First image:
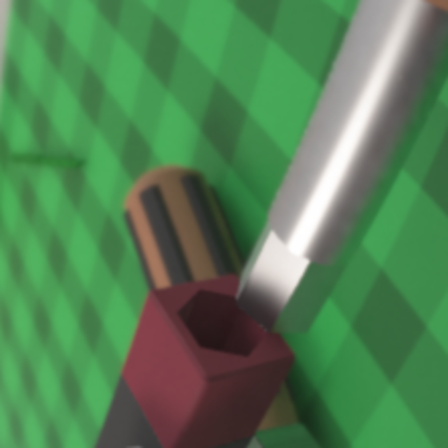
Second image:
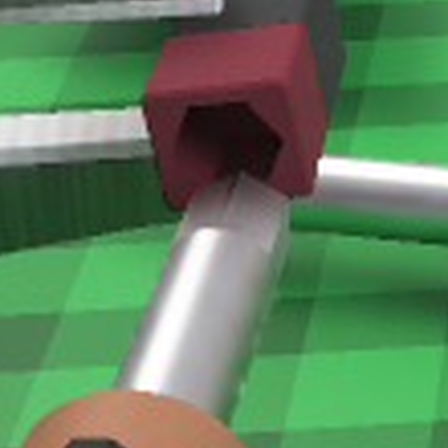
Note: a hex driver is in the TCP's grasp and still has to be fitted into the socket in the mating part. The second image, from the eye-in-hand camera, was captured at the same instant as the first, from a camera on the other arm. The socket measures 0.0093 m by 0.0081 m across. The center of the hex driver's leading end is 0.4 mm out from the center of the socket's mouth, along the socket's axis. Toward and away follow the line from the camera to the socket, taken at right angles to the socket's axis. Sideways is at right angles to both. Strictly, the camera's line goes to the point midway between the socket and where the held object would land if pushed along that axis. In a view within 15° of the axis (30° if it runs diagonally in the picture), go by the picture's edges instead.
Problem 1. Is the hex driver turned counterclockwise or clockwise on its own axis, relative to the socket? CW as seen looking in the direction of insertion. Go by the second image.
Counterclockwise
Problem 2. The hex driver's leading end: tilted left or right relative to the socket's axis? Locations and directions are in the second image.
Right
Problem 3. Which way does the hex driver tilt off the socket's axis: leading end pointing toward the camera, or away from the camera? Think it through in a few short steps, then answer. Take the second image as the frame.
If it were straight, the hex driver would be seen about 29° from end-on
It's seen about 32° from end-on
Its tail end leans 32 - 29 = 3° away from the camera, so its leading end points toward the camera
=> Toward
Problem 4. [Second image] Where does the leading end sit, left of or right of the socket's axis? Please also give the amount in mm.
Right, 2.9 mm
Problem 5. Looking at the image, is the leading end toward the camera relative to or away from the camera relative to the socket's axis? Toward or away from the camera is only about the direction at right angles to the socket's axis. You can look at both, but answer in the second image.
Away
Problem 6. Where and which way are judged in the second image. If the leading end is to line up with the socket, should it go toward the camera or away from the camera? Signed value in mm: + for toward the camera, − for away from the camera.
+5.3
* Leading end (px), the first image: [272, 306]
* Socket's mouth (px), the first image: [223, 321]
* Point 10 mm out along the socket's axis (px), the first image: [256, 241]
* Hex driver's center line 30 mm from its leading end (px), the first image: [403, 41]
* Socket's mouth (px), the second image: [226, 147]
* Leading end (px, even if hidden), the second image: [243, 214]
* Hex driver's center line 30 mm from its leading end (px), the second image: [165, 421]
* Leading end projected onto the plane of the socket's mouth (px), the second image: [244, 212]
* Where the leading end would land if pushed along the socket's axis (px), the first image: [271, 309]
